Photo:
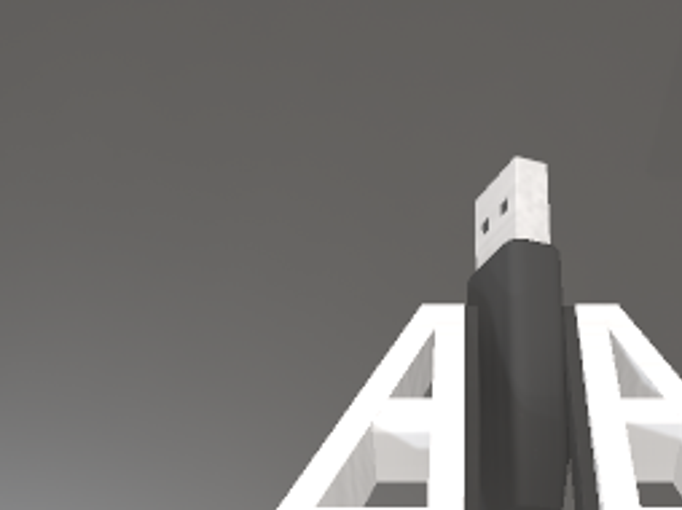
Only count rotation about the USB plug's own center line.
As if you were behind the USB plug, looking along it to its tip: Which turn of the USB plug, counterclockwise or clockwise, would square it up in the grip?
Counterclockwise

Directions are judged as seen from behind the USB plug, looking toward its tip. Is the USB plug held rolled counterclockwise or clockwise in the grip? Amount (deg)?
Clockwise, 24 degrees

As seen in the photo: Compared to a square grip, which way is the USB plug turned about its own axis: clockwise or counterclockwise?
Clockwise

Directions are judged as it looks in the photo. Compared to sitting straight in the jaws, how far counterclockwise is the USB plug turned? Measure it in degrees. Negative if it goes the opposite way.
-24
